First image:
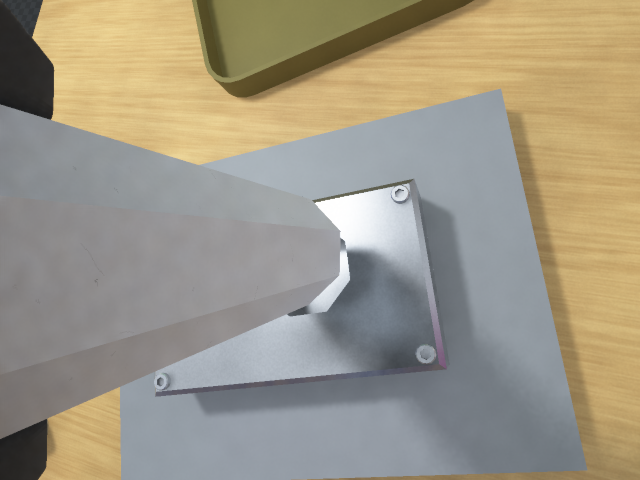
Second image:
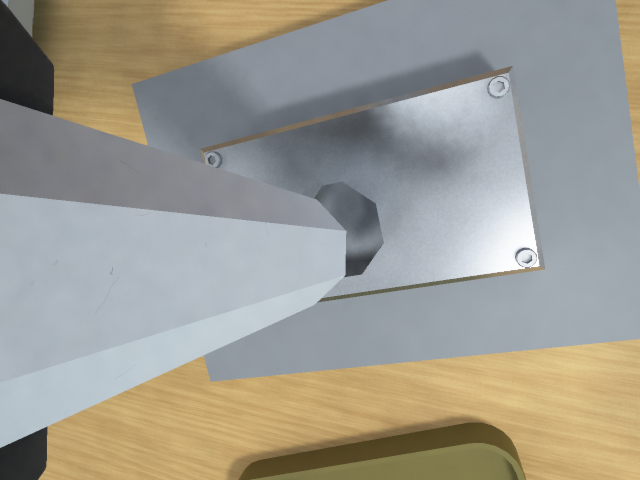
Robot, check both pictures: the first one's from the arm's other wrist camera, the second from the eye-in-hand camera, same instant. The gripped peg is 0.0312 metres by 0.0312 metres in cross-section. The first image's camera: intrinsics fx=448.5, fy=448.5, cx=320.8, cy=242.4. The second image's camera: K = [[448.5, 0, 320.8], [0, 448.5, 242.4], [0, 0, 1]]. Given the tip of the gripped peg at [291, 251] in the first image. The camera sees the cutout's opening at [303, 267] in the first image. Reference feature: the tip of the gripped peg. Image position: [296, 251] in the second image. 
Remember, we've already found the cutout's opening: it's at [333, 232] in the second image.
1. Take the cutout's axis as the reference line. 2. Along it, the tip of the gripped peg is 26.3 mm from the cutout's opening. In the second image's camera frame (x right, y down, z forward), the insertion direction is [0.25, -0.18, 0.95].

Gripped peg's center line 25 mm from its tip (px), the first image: [257, 253]
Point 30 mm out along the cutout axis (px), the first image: [268, 255]
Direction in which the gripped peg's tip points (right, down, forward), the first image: [0.28, 0.00, 0.96]
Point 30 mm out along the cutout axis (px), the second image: [310, 248]
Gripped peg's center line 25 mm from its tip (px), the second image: [263, 253]
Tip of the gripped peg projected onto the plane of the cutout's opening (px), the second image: [318, 236]
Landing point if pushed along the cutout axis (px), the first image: [318, 263]
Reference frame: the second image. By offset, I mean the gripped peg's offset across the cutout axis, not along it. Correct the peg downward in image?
No
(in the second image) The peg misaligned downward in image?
Yes
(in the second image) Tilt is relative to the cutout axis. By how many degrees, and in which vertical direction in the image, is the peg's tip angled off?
10° down
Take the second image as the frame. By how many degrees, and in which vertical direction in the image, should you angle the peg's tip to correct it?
10° up
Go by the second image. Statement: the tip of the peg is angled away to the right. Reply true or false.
true
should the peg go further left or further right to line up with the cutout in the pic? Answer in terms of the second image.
further right
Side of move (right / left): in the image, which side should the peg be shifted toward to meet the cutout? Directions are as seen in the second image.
Right
